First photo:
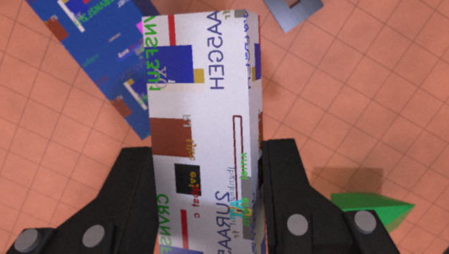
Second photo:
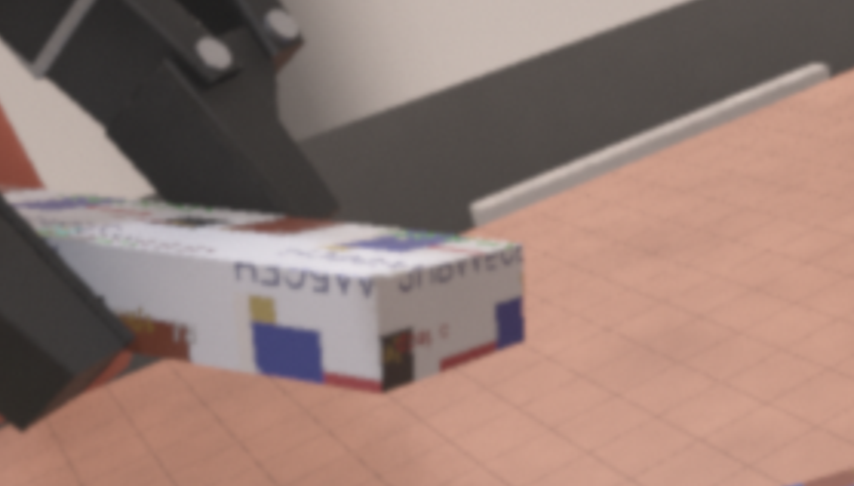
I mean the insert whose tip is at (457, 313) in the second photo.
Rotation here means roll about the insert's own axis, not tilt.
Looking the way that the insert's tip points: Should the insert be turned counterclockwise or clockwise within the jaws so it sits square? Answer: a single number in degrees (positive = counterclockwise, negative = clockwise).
-16.4
